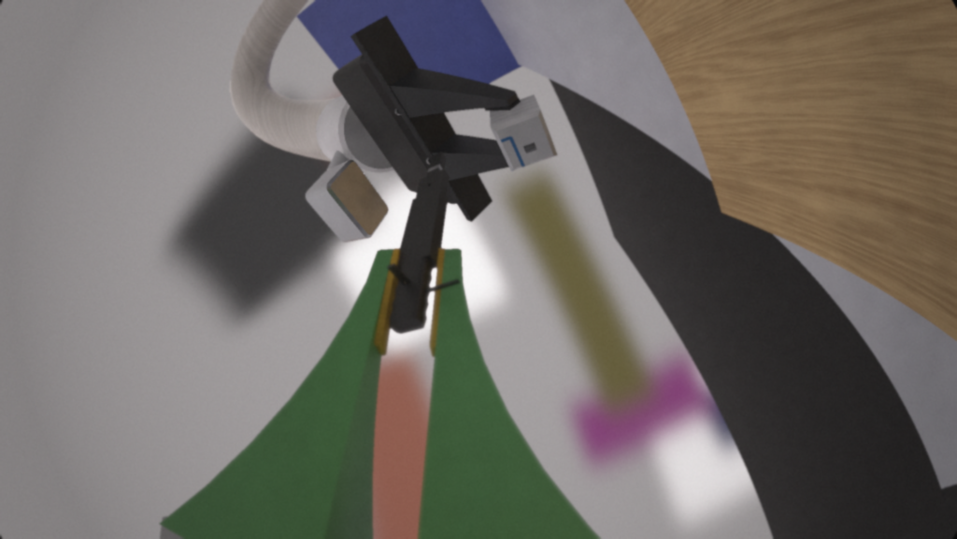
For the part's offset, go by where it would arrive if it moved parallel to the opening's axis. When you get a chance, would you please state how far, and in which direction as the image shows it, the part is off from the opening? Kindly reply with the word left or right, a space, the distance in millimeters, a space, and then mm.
left 32 mm

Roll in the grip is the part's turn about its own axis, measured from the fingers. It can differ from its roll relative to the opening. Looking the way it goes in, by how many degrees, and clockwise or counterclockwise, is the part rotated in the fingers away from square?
It's rotated 26° counterclockwise away from square.

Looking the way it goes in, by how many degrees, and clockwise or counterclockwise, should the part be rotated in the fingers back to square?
It should be rotated 26° clockwise back to square.
